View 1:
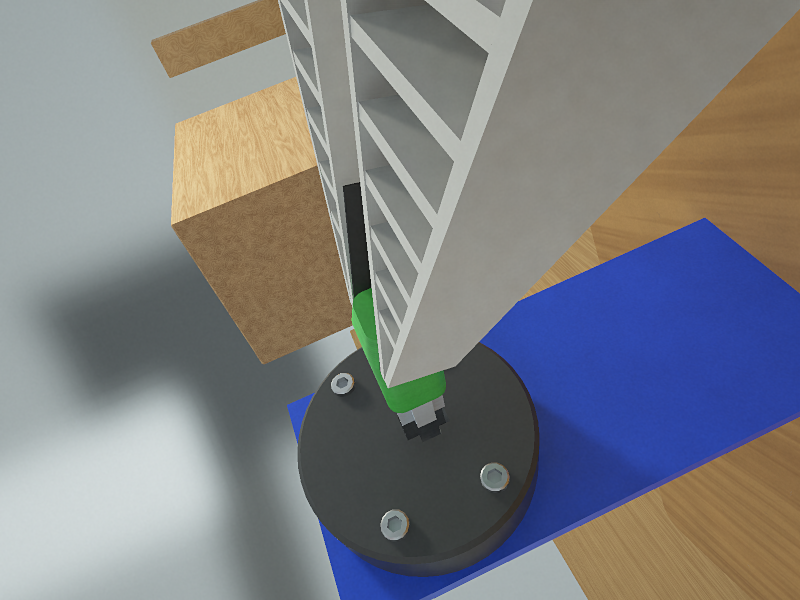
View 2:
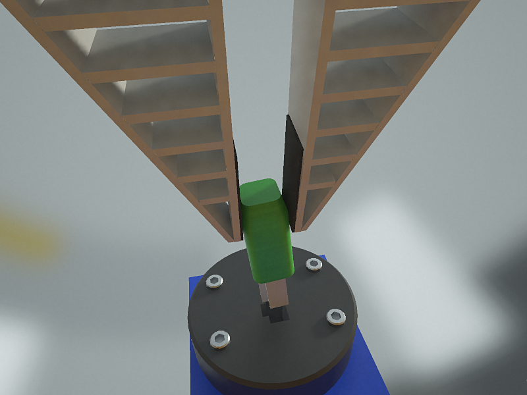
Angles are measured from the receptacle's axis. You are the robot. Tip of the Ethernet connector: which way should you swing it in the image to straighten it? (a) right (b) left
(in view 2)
b
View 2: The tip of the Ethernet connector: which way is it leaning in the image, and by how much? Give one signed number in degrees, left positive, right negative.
-5°
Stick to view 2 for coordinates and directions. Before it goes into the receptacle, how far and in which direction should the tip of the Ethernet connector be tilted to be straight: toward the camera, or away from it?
2° toward the camera
